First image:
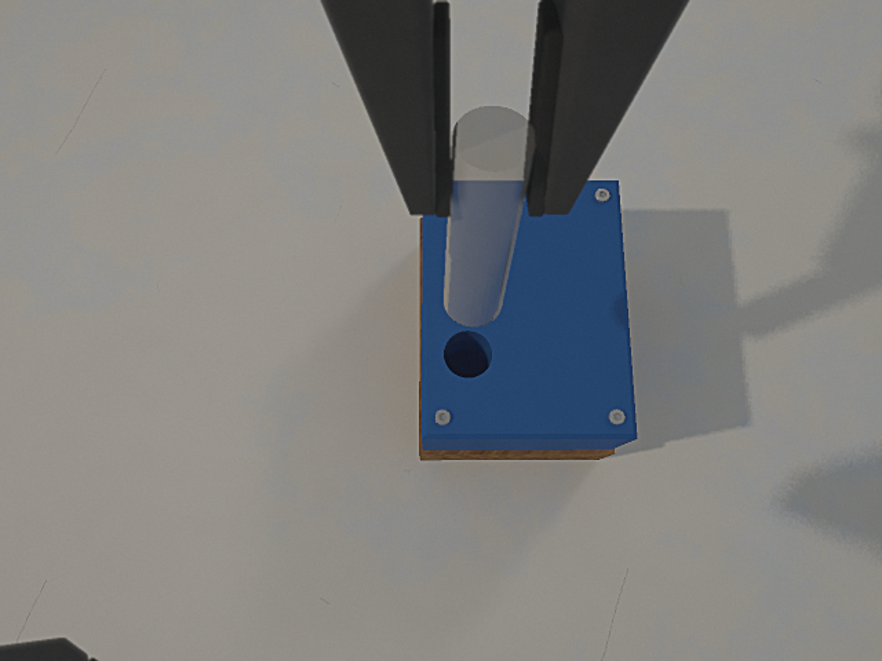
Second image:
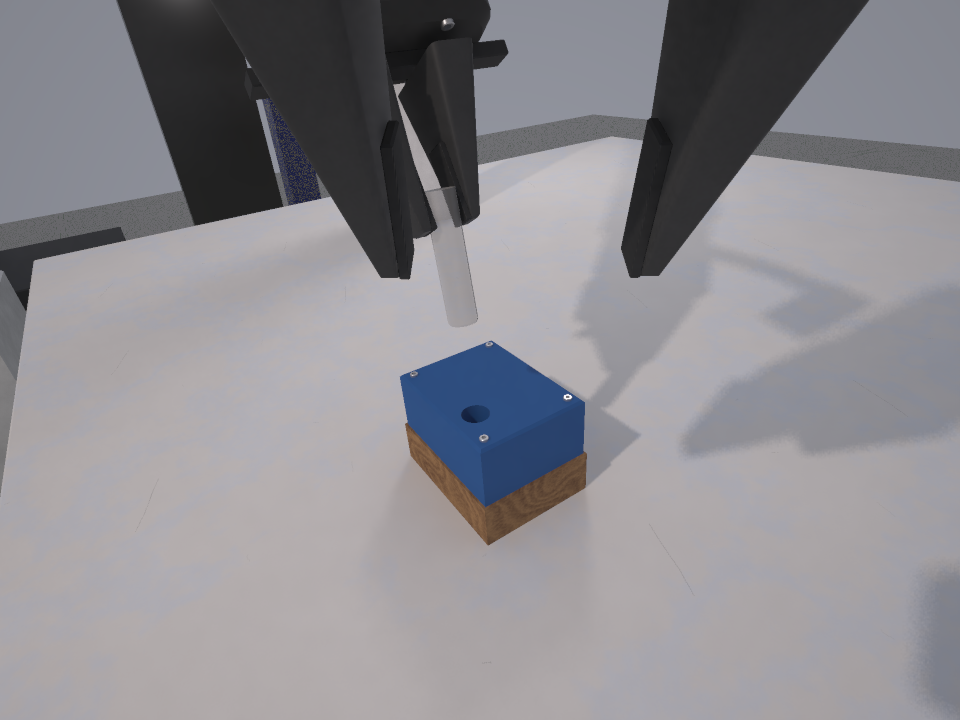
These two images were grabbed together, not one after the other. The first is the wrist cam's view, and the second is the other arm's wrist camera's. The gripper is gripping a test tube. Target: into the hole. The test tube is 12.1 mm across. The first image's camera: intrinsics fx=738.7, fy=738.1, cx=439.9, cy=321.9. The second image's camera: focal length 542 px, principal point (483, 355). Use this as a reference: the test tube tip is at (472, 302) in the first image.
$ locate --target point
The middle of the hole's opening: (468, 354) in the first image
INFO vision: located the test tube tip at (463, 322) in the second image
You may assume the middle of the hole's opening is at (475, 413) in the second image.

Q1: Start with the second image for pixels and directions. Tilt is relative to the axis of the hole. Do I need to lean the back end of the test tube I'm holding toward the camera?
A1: Yes.

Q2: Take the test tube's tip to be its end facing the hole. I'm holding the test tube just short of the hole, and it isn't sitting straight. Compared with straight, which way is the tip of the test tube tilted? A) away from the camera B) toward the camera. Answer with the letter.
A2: B

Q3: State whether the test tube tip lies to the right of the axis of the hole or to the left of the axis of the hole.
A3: left

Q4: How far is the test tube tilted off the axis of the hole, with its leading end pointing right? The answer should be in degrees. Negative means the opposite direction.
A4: +5

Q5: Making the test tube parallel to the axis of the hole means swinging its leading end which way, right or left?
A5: left

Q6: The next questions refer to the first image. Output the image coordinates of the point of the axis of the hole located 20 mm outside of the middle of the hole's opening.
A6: (471, 335)

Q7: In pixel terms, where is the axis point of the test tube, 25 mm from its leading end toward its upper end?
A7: (481, 237)

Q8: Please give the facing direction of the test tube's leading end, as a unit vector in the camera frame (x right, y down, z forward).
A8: [-0.02, 0.44, 0.90]

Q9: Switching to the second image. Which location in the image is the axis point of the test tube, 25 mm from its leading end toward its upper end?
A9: (452, 260)

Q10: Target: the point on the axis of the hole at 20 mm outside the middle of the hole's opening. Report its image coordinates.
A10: (472, 375)

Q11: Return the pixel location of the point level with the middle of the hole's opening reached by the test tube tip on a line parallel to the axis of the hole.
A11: (472, 414)

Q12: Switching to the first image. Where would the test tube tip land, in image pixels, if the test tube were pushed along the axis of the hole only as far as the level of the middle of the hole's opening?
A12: (463, 351)
